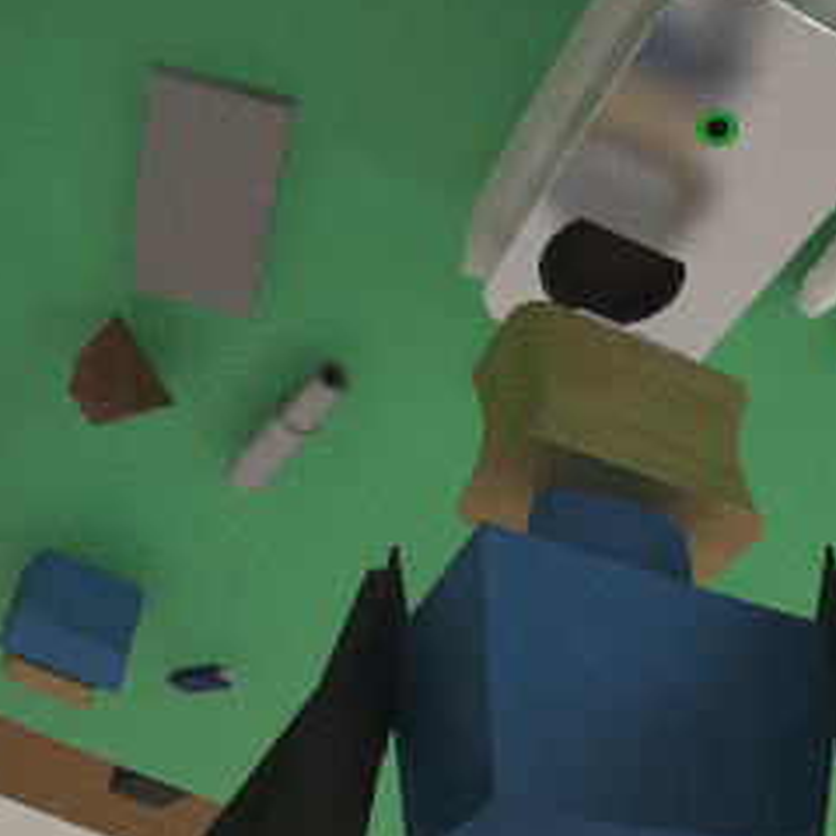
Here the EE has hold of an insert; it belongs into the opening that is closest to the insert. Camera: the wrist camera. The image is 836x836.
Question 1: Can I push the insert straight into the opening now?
Yes. It's lined up and straight, so slide it straight in.
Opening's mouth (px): [612, 271]
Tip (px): [611, 355]
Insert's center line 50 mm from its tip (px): [612, 582]
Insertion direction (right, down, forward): [0.00, -0.77, 0.64]
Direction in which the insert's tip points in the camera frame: [0.00, -0.77, 0.64]
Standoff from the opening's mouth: 24.9 mm
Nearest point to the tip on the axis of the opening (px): [612, 355]
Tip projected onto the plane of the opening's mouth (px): [611, 270]
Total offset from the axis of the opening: 0.2 mm
